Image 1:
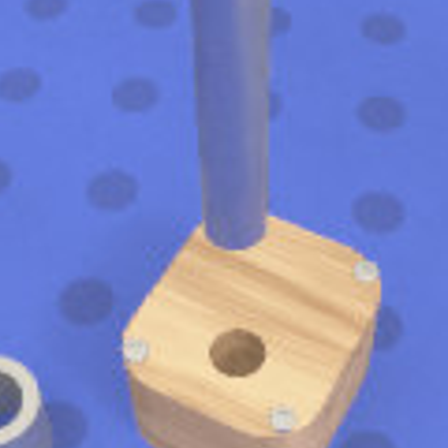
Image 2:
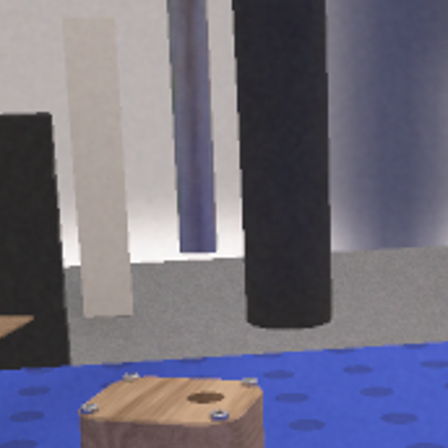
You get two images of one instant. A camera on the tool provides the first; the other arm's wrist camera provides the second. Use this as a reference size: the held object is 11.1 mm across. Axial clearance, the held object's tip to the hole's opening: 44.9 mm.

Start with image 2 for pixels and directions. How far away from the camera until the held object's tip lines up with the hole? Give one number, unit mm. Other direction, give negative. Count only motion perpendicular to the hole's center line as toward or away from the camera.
0
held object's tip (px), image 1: (235, 224)
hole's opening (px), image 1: (237, 353)
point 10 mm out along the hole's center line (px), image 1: (237, 328)
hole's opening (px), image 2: (205, 397)
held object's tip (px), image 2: (198, 251)
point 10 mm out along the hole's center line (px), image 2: (204, 365)
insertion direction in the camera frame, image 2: [0.04, 0.97, 0.24]
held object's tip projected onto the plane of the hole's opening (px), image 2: (205, 397)
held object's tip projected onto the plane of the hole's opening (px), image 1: (237, 353)
